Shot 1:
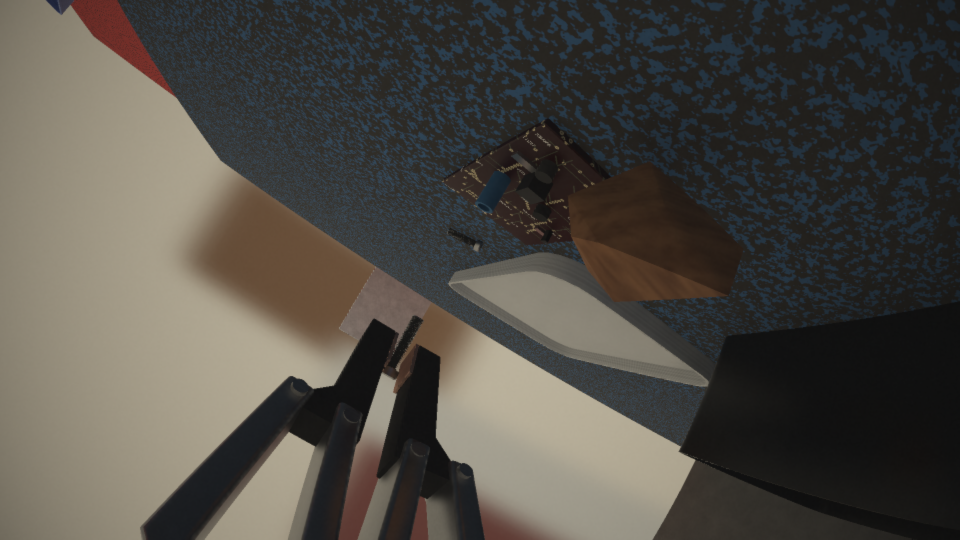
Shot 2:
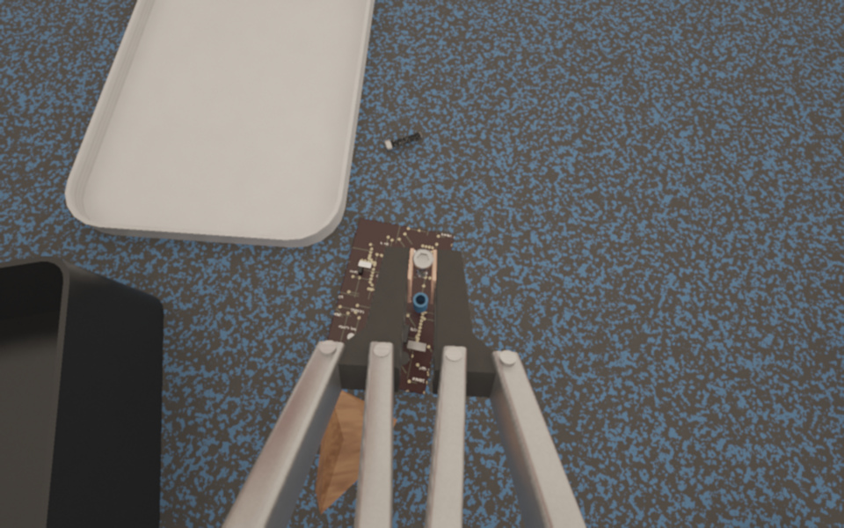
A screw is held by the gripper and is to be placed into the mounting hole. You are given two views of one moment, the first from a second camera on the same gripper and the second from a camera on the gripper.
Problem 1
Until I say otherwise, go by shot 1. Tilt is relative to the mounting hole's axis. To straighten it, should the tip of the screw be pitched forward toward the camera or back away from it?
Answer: The tip should be pitched forward toward the camera.
